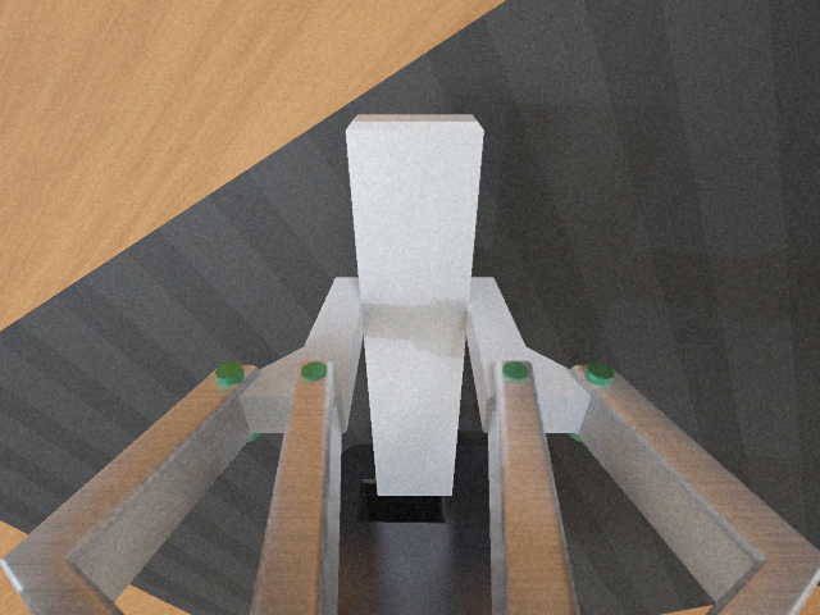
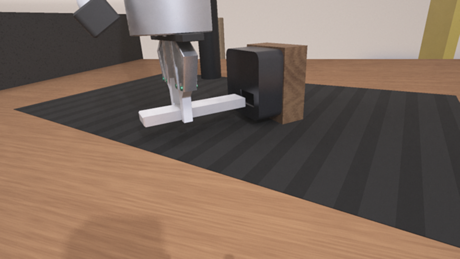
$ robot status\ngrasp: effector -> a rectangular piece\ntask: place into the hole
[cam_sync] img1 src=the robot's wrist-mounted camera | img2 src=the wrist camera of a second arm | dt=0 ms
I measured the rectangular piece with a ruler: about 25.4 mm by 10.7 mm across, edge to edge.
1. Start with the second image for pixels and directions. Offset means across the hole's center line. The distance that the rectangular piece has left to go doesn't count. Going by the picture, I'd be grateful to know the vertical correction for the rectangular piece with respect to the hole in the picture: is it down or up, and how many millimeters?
Up, 0.9 mm
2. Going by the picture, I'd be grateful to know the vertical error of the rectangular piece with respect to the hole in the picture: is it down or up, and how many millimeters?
Down, 0.9 mm
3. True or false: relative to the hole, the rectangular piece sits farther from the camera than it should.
True
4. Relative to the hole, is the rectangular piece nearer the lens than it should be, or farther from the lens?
Farther
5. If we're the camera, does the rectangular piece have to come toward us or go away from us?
toward us
